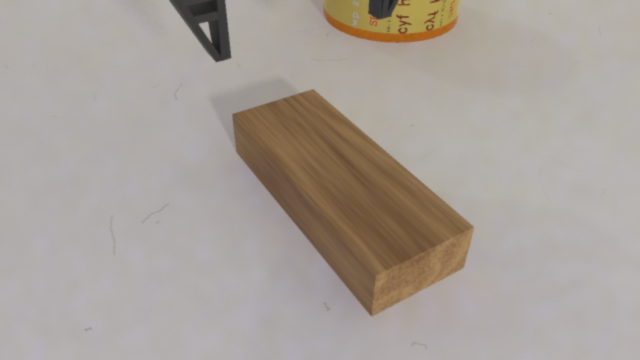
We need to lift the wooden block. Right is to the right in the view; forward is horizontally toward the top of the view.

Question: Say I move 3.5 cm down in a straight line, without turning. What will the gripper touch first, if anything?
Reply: Nothing
